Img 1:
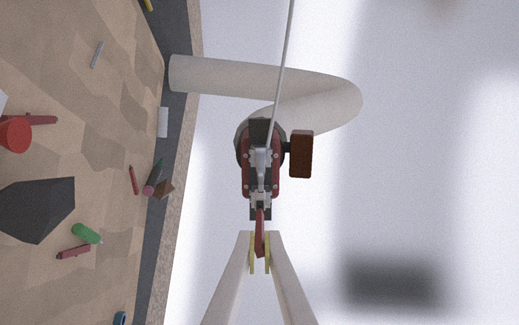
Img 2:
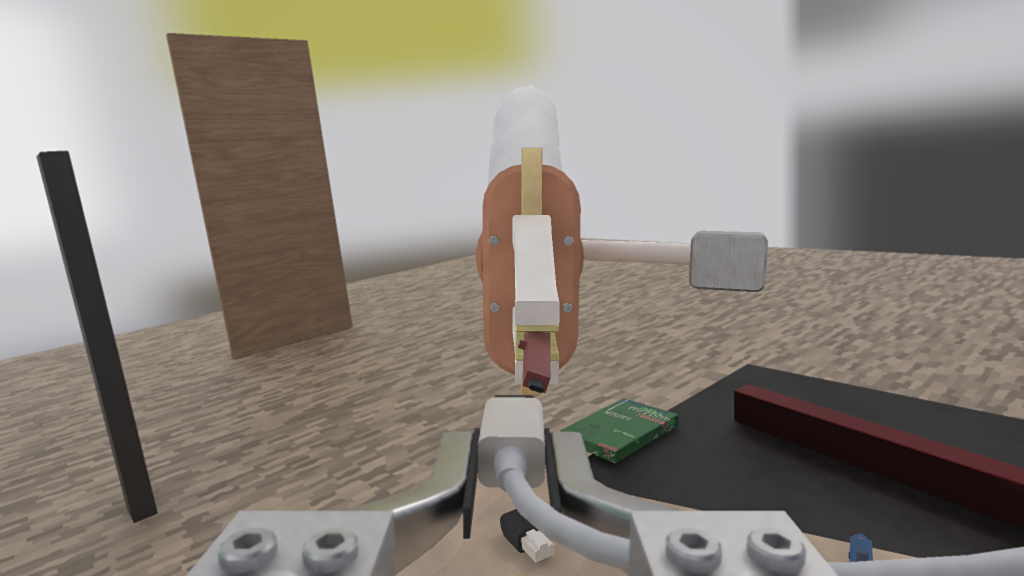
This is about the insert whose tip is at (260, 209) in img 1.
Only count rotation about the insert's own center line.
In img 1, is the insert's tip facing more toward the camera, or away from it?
Away

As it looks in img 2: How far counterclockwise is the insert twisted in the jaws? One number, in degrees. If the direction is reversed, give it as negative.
-18

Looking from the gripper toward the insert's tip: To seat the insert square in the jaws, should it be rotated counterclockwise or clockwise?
Clockwise

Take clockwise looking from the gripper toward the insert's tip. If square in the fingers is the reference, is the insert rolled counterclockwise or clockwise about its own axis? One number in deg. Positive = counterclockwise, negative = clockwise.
18

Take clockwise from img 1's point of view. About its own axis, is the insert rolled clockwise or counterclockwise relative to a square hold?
Counterclockwise
